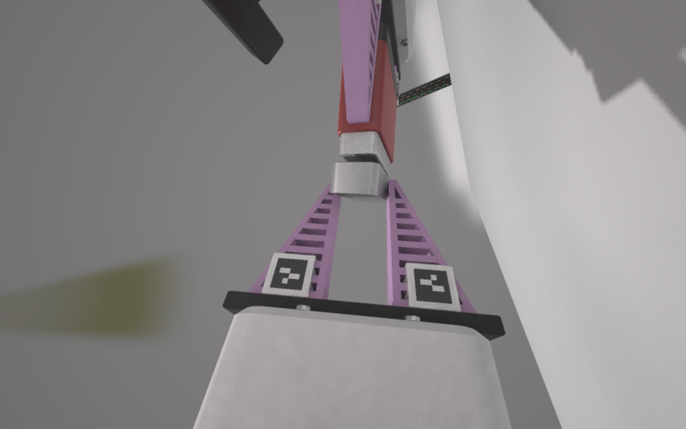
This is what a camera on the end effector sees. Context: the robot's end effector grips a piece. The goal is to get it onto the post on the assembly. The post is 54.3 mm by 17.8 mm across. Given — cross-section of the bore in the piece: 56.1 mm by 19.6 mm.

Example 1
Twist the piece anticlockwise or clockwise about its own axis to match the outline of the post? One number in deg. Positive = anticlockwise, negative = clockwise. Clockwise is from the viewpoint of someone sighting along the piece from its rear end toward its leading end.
1
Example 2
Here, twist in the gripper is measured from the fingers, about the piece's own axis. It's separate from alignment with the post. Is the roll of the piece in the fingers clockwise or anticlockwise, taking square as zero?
anticlockwise
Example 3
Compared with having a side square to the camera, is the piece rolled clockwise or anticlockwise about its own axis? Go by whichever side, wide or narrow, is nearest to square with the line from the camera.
anticlockwise
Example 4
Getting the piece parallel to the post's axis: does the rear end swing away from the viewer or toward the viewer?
toward
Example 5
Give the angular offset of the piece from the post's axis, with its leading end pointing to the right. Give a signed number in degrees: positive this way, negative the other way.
1
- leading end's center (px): (367,174)
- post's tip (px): (368,168)
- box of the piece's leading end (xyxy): [329, 161, 392, 182]
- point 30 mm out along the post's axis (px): (365,221)
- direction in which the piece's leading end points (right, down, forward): [0.08, -1.00, -0.01]
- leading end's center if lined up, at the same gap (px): (368,175)
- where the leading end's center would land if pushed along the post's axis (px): (367,166)
